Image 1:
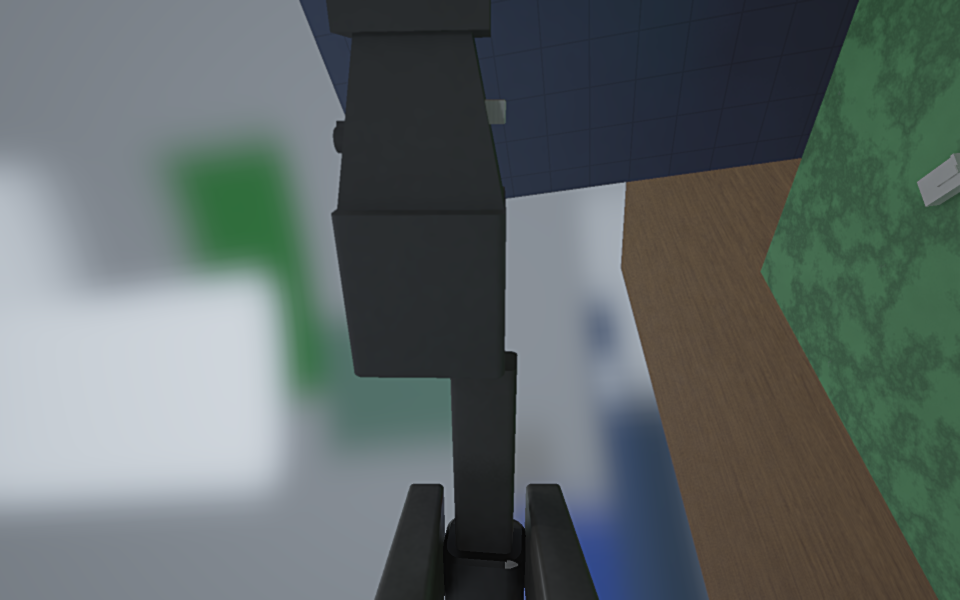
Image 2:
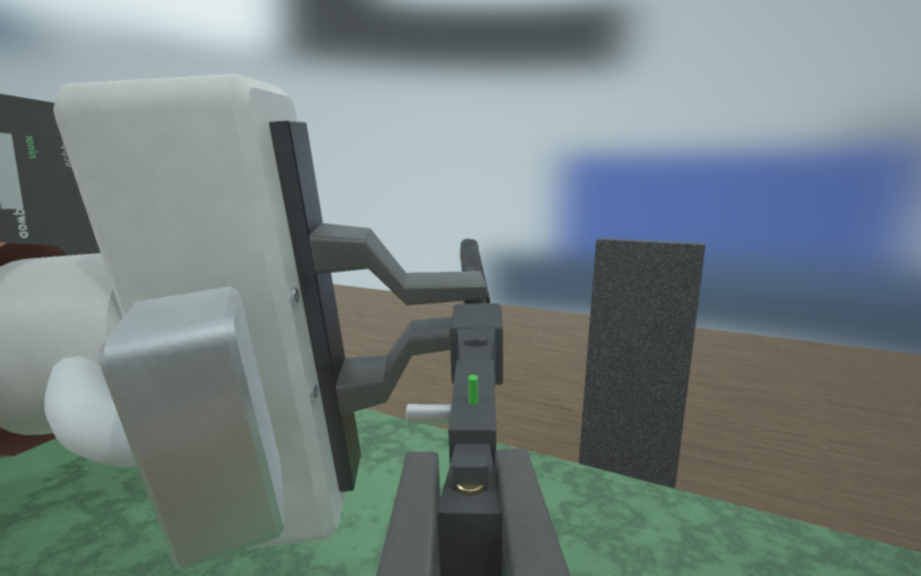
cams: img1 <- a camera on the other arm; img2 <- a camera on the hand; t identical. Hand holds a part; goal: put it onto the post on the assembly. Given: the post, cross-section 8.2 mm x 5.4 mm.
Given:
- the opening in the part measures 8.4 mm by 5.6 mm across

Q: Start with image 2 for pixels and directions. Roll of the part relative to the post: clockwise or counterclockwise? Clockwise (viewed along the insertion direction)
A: Counterclockwise
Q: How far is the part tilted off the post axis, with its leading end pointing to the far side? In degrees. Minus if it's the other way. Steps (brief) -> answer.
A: If it were straight, the part would be seen about 24° from end-on
It's seen about 23° from end-on
Its rear end leans 24 - 23 = 1° to the near side, so its leading end points to the far side
Final answer: 1
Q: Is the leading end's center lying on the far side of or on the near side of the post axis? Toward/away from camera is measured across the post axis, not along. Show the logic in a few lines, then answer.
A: Image 2: leading end at (477, 329), post at (482, 343)
Image 1: leading end at (435, 347), post at (484, 359)
Let g be the gap along the axis, d the offset away from image 2's camera, and s the offset to the right in image 2
s ≈ -0.8 mm
In image 2 it looks -4.4 mm out along the axis: 0.43 g + 0.9 d + 0.01 s = -4.4
In image 1 it looks 1.4 mm out along the axis: 0.89 g + 0.04 d + 0.46 s = 1.4
Solving: g = 2.3 mm, d = -6.0 mm
Final answer: Near side
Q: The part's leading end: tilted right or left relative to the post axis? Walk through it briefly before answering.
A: Leading end at (477, 329)
50 mm back along its center line: (474, 433)
If it were straight, that would be at (491, 434)
The difference has a component of 17.2 px left
At about 5.2 px/mm, that's 17.2 / 5.2 = 3.3 mm
Its rear end leans asin(3.3 / 50) = 4° that way, so its leading end points right
Final answer: Right
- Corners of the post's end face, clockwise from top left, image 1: (454, 348), (517, 351), (516, 371), (448, 368)
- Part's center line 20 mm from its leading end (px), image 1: (425, 177)
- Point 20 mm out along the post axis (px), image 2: (487, 376)
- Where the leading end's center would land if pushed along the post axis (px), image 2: (477, 326)
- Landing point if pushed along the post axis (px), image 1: (436, 364)
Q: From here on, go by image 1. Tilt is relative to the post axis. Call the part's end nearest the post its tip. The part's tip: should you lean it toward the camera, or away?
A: toward
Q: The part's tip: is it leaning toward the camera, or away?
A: away
